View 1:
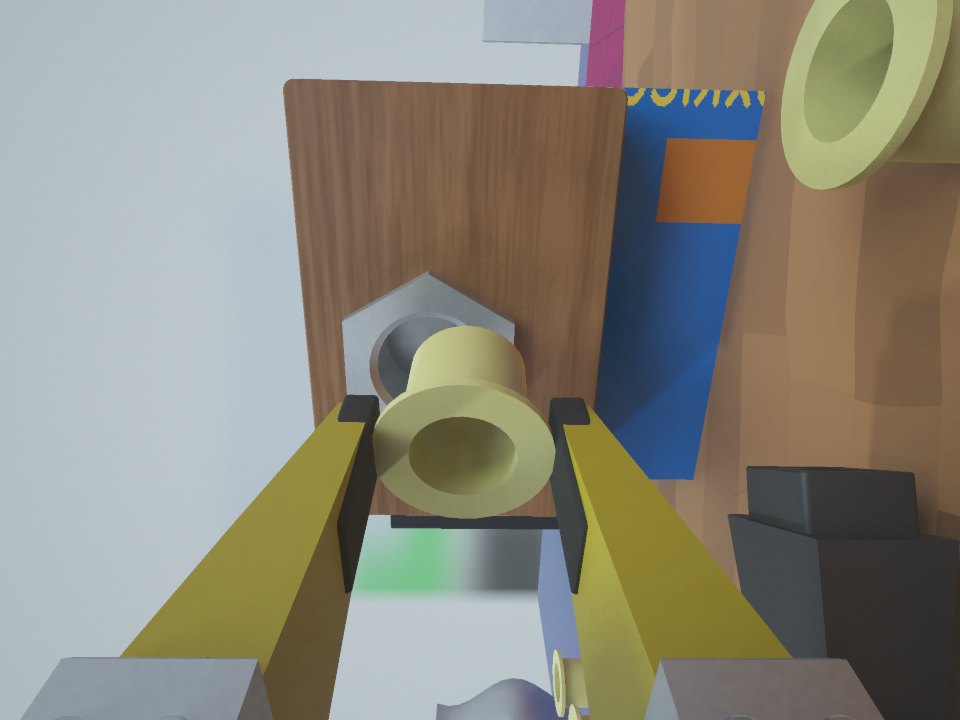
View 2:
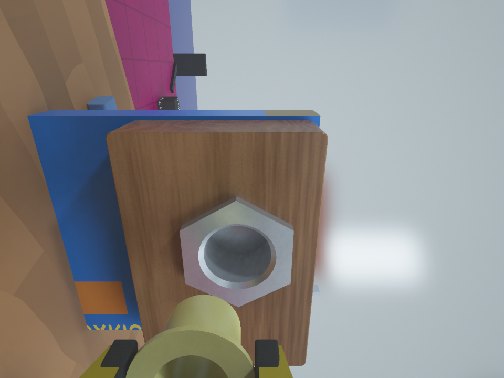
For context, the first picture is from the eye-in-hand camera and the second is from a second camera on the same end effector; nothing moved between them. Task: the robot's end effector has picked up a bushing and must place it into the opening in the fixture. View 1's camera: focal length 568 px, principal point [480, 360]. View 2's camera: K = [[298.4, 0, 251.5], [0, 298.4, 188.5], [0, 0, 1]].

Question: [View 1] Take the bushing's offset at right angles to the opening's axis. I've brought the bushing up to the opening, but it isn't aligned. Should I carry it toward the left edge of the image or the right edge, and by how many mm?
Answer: The left edge, 10 mm

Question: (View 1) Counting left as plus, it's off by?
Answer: -10 mm

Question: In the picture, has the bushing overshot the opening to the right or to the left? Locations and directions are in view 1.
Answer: It has overshot to the right.

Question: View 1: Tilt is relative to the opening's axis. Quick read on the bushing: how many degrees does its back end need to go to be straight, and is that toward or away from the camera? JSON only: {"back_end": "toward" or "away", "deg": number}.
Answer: {"back_end": "toward", "deg": 14}

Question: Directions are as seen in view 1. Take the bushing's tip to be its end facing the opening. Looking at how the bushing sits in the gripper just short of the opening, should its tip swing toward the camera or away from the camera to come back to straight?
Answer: Its tip should swing 14° away from the camera.

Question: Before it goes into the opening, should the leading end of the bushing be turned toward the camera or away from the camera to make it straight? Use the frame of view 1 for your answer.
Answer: away

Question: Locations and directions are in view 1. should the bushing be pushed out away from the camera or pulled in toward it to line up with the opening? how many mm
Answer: pushed out away from the camera, 11 mm
